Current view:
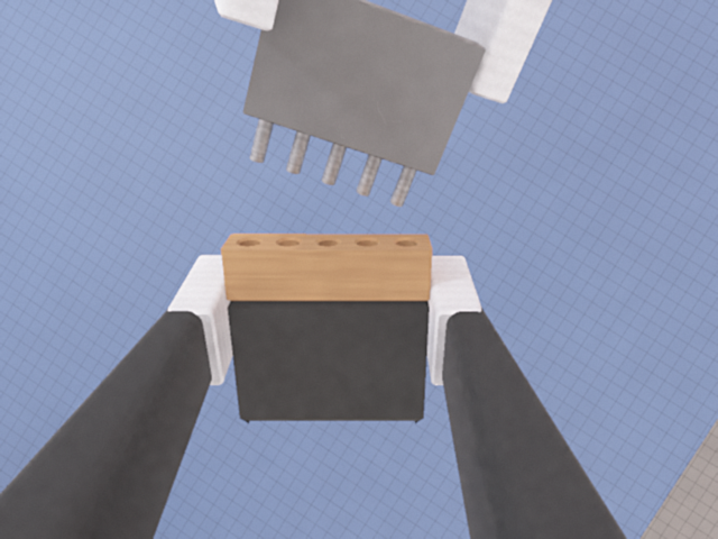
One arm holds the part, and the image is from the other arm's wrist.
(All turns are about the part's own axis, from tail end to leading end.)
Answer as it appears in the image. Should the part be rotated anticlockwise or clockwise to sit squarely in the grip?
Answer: anticlockwise
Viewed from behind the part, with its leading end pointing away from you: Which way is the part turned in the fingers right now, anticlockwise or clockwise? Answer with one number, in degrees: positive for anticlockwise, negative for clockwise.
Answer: -16
